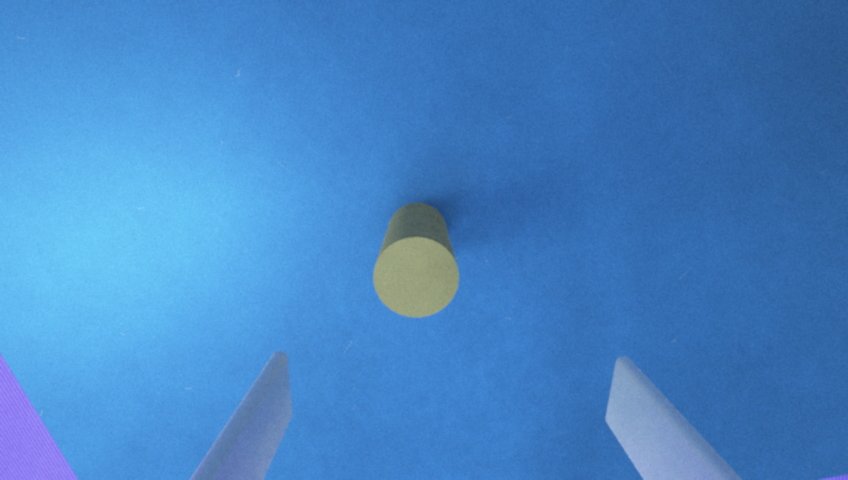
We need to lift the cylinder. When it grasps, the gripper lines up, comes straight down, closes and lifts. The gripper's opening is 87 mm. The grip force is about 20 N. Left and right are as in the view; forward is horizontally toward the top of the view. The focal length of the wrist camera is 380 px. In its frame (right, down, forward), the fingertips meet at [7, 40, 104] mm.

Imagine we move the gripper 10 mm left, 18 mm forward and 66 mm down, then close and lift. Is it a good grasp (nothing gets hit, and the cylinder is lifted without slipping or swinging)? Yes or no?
Yes

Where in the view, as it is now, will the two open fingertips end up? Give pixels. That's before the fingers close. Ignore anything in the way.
[313, 249] and [517, 253]

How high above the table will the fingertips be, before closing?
69 mm

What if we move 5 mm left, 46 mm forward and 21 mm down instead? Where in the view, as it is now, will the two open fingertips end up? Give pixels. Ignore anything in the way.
[280, 204] and [577, 211]

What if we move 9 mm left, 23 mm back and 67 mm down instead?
[322, 334] and [512, 337]

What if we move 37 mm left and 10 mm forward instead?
[146, 354] and [476, 359]
